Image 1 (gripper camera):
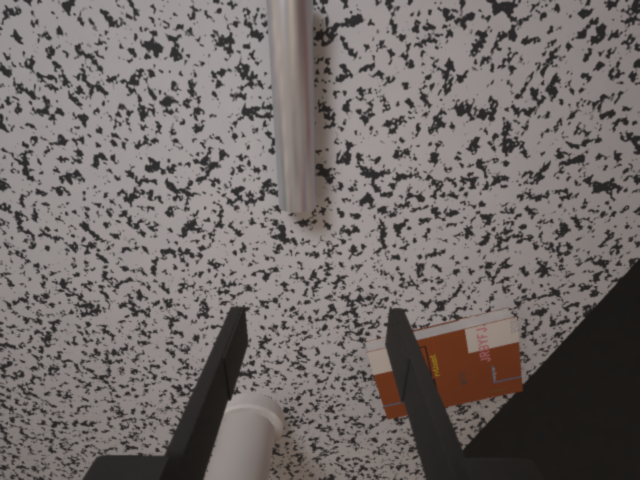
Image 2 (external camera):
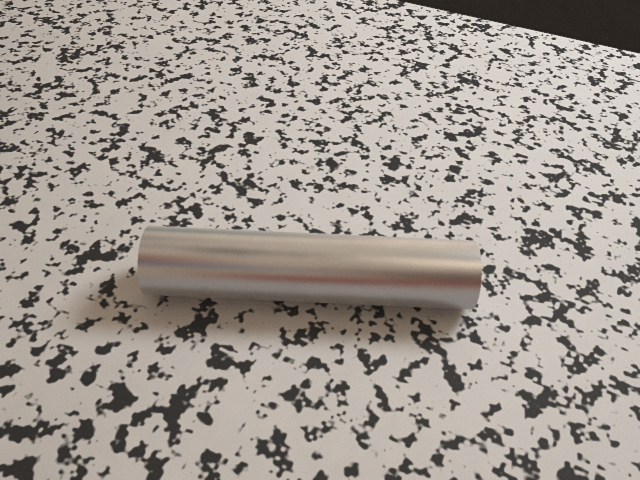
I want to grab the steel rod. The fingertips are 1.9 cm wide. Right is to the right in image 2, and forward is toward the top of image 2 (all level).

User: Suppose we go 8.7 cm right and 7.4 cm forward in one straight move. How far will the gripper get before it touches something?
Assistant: All the way
